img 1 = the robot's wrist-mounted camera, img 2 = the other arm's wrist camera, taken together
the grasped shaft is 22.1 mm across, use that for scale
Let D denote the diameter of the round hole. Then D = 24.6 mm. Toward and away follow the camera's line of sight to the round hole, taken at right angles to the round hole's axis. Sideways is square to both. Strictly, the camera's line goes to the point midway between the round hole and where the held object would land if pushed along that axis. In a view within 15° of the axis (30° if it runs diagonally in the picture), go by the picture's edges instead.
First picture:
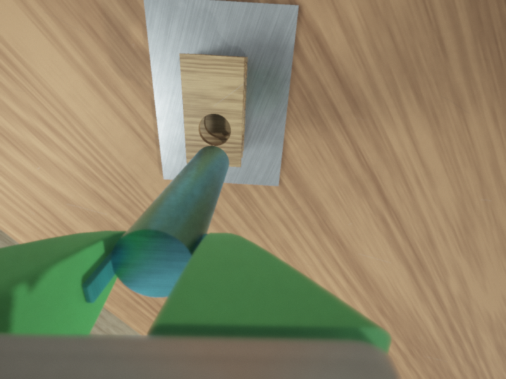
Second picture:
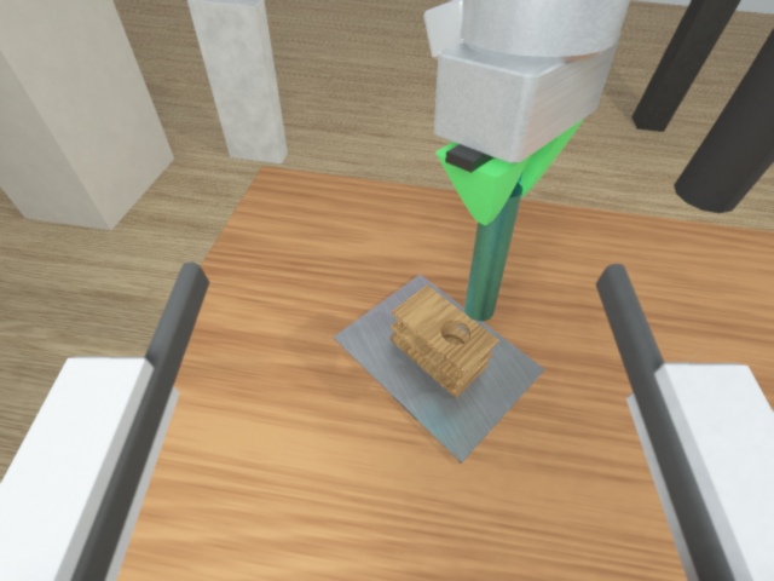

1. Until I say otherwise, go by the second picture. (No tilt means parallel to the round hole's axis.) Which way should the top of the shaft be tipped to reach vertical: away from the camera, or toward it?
toward
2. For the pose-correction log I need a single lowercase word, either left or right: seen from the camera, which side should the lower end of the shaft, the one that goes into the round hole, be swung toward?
left
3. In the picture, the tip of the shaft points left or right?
right
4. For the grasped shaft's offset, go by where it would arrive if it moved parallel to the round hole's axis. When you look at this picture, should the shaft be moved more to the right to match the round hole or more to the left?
left
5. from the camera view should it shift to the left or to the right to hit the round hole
to the left
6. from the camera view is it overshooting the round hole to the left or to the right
to the right
